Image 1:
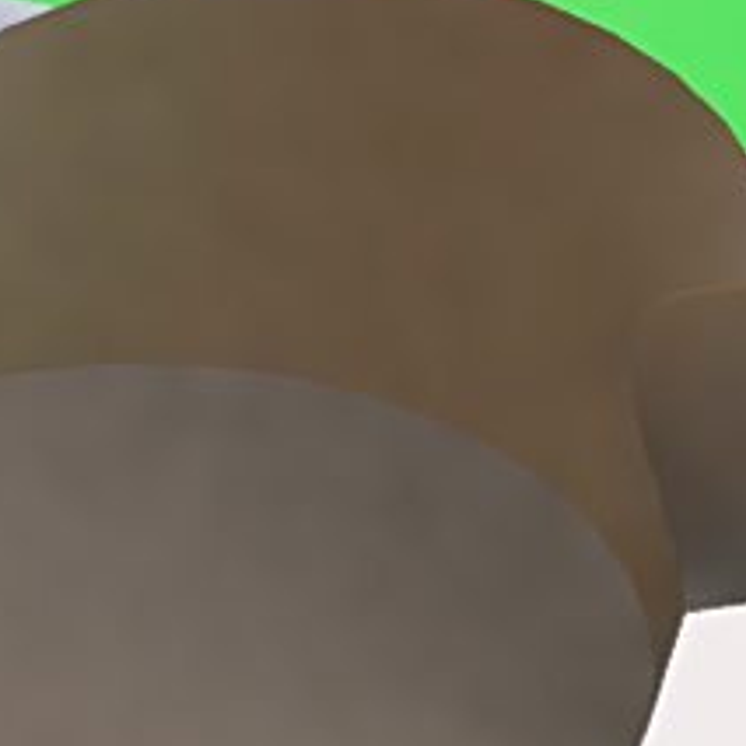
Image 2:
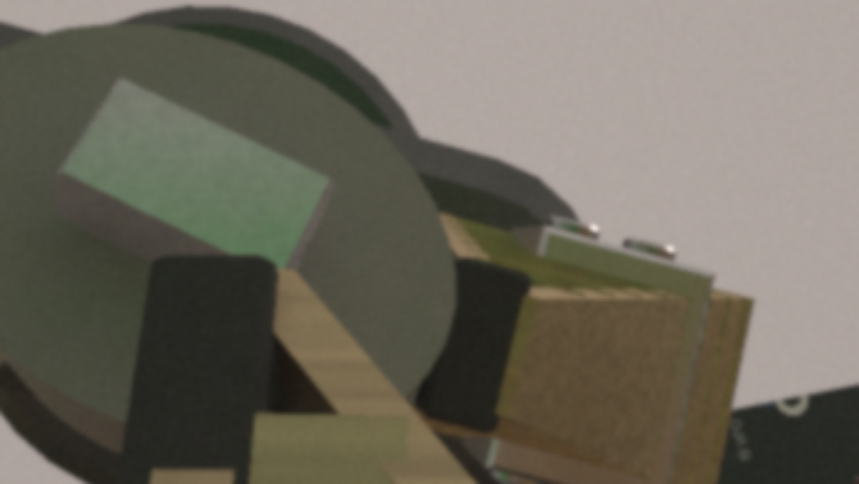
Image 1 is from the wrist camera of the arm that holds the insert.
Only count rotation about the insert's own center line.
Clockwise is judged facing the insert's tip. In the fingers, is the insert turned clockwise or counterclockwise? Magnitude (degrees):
Clockwise, 12°
